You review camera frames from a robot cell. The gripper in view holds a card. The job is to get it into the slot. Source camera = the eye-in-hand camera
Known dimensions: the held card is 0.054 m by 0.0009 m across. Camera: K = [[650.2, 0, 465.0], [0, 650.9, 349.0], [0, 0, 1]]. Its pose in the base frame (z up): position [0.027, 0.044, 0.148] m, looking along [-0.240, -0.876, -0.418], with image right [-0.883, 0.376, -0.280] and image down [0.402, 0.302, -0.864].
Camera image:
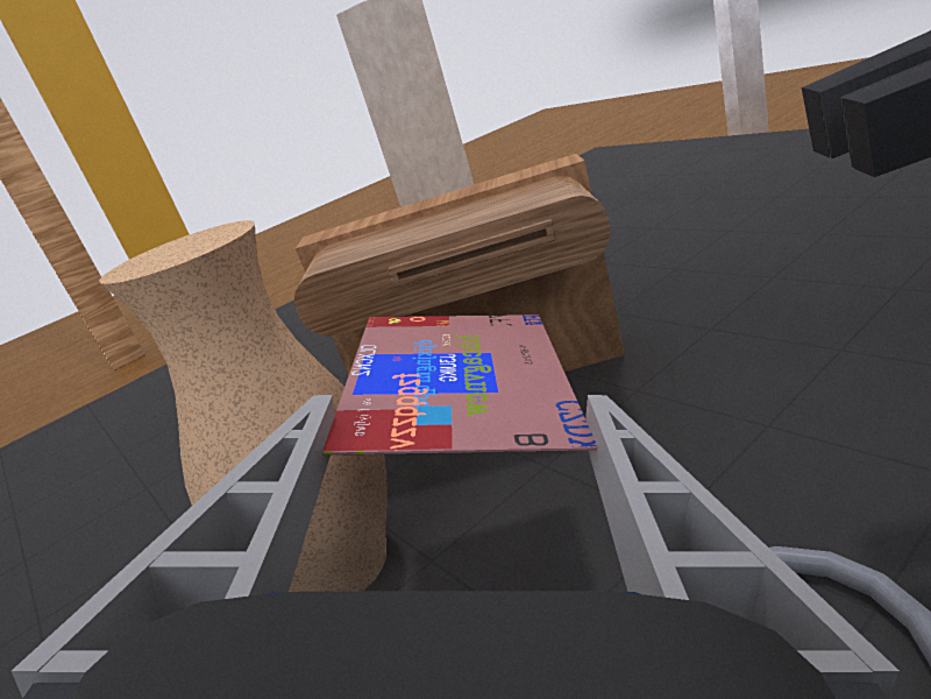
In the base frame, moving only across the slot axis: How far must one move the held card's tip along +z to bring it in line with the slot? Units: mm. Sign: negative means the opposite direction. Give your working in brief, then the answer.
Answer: Move right ≈ 8.6 mm, along [-0.93, 0.34, -0.16]
Move farther from the camera ≈ -9.7 mm, along [0.15, -0.05, -0.99]
z: 8.6 × -0.16 + -9.7 × -0.99 = 8.2 mm
So: 8.2
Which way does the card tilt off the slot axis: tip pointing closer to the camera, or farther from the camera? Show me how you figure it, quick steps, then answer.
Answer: If it were straight, the card would be seen about 22° from end-on
It's seen about 18° from end-on
Its rear end leans 22 - 18 = 4° closer to the camera, so its tip points farther from the camera
So: farther
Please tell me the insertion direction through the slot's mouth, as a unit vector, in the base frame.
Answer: [-0.35, -0.94, 0.00]
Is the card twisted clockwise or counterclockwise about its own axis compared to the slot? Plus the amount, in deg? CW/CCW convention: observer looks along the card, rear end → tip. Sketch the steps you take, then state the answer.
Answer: Across its tip, its midline runs from [373, 318] to [534, 316]
Matched to the slot, that would run from [378, 339] to [531, 294]
So it's rolled about 16° clockwise
So: clockwise, 16 degrees
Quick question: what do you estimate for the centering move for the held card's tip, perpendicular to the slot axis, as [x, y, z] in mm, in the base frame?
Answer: [-9.4, 3.5, 8.2]
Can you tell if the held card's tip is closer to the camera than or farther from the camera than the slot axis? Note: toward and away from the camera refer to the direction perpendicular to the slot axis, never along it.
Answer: farther
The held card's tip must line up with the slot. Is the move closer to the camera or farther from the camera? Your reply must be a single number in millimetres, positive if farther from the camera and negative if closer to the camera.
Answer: -9.7
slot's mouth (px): [471, 254]
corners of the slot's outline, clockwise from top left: [396, 272], [545, 228], [547, 235], [398, 279]
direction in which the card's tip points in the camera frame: [-0.03, -0.35, 0.94]
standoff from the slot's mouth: 33.0 mm
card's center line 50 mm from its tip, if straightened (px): [460, 392]
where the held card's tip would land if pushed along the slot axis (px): [451, 283]
